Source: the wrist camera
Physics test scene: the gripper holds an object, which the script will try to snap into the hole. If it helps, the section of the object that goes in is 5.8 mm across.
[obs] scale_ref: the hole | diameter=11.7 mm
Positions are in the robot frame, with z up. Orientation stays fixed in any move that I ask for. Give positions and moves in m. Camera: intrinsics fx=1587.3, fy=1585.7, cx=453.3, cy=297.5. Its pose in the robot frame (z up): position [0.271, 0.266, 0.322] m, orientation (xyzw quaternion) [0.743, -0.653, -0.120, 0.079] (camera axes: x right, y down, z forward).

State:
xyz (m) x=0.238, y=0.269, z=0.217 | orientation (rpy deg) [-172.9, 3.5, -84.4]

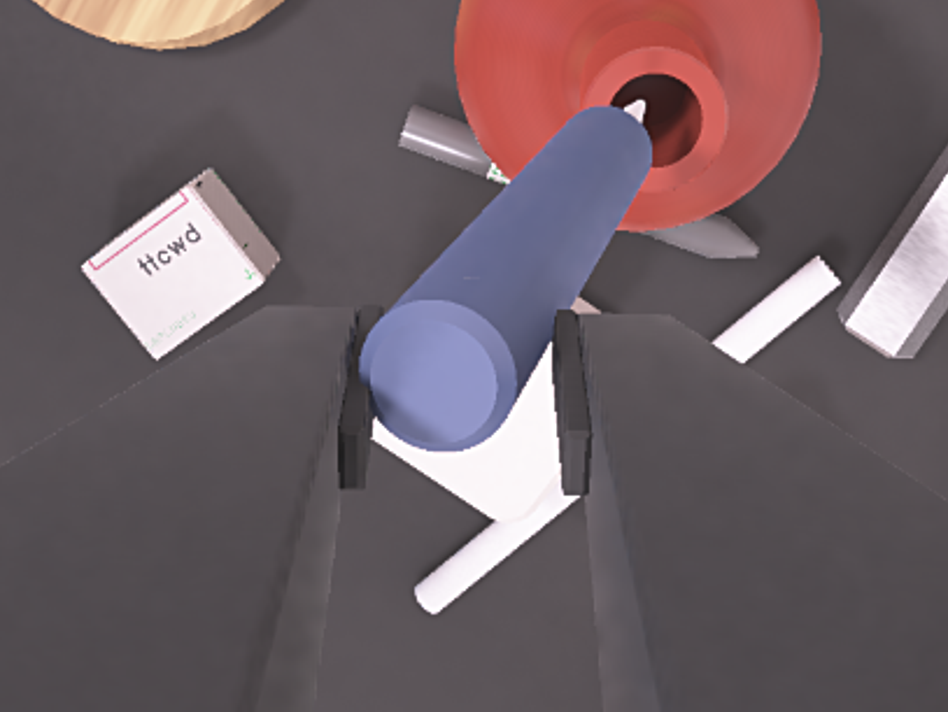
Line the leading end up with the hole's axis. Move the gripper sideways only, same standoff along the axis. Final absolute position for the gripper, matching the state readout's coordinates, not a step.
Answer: x=0.236, y=0.267, z=0.217
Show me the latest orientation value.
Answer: [-172.9, 3.5, -84.4]
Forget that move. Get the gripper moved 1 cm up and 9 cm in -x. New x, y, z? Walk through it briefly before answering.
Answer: Now at x=0.238, y=0.269, z=0.217
Move by x=-0.090, y=0.000, z=0.010
x: 0.238 - 0.090 = 0.148
y: 0.269 + 0.000 = 0.269
z: 0.217 + 0.010 = 0.227
Final answer: x=0.148, y=0.269, z=0.227
